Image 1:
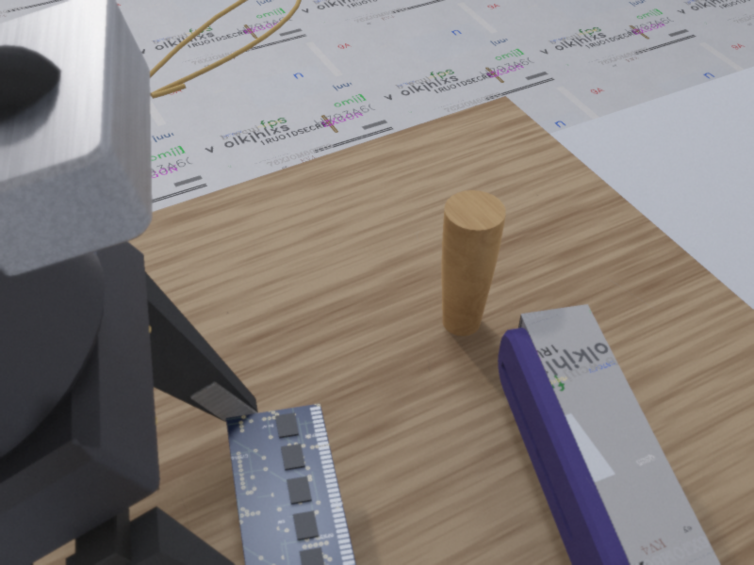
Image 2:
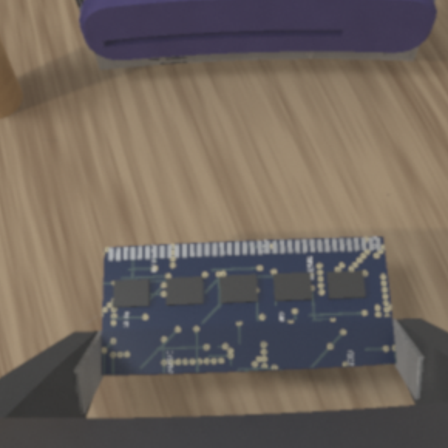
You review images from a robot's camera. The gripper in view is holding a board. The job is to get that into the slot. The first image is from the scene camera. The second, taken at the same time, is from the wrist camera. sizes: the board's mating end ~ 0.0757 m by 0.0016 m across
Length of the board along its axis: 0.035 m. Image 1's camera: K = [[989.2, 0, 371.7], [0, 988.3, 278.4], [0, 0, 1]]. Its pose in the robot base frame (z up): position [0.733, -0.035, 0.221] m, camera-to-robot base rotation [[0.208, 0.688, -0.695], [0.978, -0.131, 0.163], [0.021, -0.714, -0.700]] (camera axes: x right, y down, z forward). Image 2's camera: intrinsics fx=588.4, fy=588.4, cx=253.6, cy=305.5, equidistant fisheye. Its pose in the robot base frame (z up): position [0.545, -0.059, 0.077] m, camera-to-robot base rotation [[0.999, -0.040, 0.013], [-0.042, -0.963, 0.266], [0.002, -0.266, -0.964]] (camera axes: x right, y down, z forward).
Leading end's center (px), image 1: (339, 490)
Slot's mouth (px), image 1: (534, 444)
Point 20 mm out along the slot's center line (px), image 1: (480, 453)
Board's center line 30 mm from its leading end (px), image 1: (252, 504)
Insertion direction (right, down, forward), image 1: [0.98, -0.13, 0.16]
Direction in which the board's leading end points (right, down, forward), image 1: [0.98, -0.13, 0.16]
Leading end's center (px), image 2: (243, 241)
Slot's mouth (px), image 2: (222, 35)
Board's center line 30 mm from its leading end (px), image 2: (248, 352)
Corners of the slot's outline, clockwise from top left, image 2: (102, 40), (342, 30), (341, 36), (104, 47)
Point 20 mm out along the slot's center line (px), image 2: (223, 83)
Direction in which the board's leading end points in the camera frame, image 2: [-0.04, -0.96, 0.27]
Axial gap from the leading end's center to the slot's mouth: 71.7 mm
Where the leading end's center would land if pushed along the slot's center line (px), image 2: (236, 37)
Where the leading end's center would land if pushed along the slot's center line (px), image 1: (537, 456)
